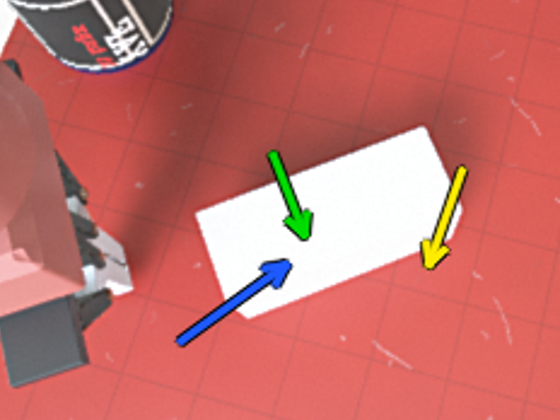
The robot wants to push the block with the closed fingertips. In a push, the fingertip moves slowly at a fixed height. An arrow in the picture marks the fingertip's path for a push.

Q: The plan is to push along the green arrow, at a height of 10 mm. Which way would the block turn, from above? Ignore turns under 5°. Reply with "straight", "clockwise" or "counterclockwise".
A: counterclockwise
